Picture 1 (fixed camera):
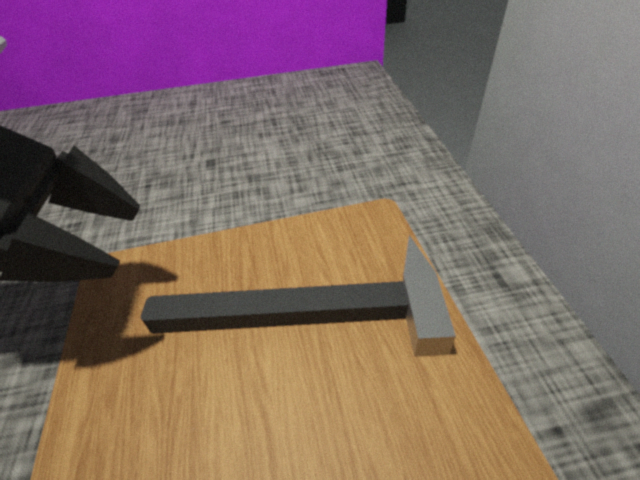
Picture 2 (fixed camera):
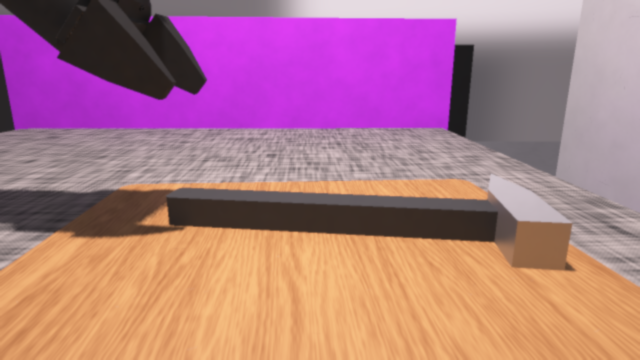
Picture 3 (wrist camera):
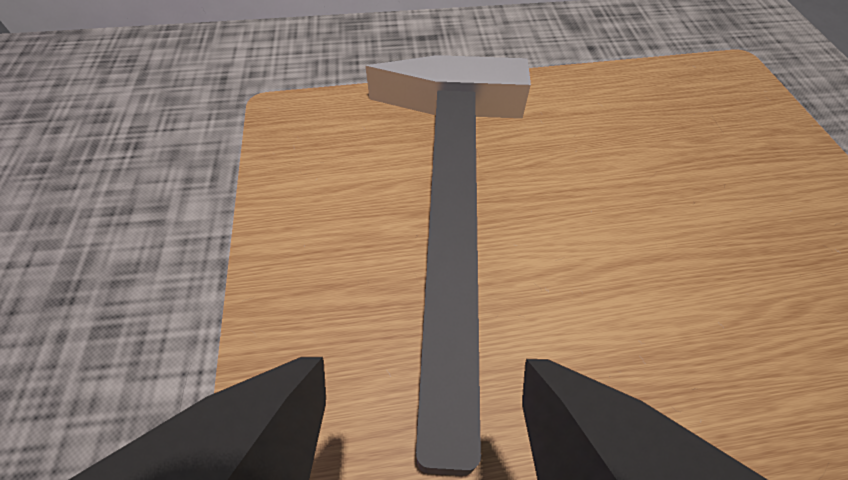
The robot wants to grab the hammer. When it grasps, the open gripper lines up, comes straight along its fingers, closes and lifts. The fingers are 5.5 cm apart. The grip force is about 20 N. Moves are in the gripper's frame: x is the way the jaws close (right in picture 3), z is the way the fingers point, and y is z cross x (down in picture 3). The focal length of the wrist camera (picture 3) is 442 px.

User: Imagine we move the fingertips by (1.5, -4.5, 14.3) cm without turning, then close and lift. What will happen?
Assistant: The fingers miss it, and close on air.

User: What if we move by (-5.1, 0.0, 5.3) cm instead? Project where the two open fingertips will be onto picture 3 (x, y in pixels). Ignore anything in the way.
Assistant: (223, 299) and (364, 300)

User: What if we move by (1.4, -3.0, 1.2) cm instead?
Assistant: (378, 262) and (571, 263)

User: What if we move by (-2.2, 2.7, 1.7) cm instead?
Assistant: (276, 418) and (441, 420)

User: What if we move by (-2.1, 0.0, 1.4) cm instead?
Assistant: (268, 351) and (446, 352)
